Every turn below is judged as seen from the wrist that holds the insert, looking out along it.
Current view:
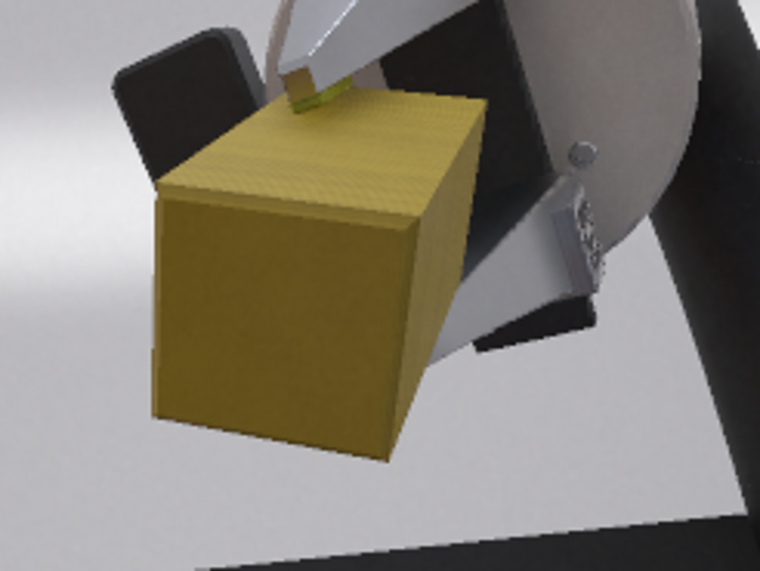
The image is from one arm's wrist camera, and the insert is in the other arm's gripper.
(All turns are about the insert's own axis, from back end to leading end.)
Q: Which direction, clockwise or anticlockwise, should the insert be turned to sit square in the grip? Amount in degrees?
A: 25° clockwise
